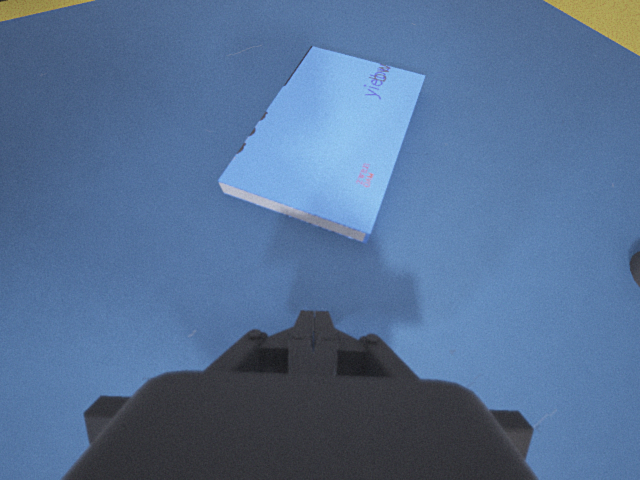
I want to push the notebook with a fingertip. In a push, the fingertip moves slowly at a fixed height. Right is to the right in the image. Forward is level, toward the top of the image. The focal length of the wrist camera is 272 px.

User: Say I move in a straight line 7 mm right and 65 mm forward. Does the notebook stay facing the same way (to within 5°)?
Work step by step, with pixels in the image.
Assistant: The push goes from [314, 322] to [328, 197].
In the image, it goes mostly up.
The center of mass is at [334, 128].
The push's line passes through the center of mass.
Pushing up, through the center of mass, slides it with almost no turn.
Answer: Yes

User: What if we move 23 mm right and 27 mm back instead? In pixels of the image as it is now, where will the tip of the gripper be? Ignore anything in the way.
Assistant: [372, 393]

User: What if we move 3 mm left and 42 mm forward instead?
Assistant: [308, 235]
